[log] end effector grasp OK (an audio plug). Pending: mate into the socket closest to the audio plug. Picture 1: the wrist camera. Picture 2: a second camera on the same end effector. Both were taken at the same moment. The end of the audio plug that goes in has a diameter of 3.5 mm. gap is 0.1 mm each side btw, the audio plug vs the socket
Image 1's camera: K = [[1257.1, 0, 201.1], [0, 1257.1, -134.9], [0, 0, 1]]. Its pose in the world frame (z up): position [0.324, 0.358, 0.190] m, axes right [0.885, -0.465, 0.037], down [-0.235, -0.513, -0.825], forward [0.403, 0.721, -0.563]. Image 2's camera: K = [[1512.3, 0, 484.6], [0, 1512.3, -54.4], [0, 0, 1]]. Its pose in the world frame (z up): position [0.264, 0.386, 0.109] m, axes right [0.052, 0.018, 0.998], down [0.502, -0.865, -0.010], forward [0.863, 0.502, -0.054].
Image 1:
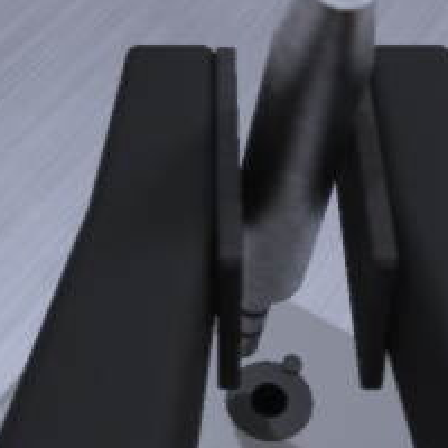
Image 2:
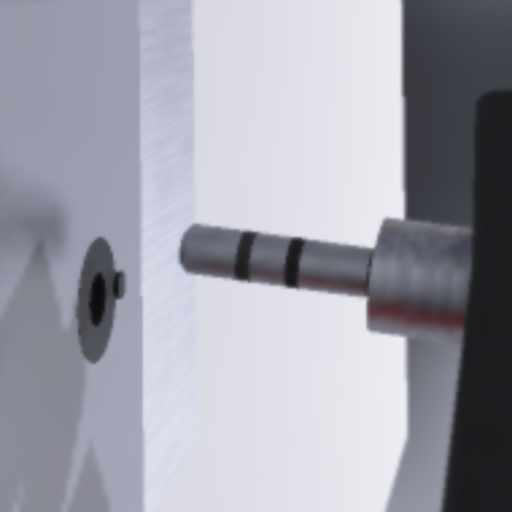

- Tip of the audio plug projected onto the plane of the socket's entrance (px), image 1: [236, 382]
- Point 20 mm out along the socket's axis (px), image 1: [284, 271]
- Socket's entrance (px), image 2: [97, 299]
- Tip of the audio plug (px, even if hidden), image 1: [239, 344]
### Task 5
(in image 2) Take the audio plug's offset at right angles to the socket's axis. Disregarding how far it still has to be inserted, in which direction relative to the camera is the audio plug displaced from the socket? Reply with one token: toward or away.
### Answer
toward
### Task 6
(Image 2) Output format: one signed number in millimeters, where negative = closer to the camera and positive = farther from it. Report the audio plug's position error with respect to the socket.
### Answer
-0.9
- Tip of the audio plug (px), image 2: [184, 247]
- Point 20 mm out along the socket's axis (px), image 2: [376, 300]
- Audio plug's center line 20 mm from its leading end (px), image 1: [272, 226]
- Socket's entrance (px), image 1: [269, 400]
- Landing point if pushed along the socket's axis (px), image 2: [96, 247]
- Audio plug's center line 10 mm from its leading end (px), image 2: [321, 266]
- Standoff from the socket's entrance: 6.3 mm
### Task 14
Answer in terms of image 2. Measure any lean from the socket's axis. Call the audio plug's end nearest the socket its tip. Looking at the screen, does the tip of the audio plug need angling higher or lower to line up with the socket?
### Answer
Lower
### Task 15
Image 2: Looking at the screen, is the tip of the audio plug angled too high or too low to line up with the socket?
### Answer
Too high
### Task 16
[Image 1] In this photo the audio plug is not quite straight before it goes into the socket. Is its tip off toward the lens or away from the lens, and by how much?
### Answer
Away from the lens, 5°
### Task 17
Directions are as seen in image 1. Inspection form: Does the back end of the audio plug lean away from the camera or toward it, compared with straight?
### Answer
The back end leans 5° toward the camera.
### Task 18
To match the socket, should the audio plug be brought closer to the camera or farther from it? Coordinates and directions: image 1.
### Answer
Closer
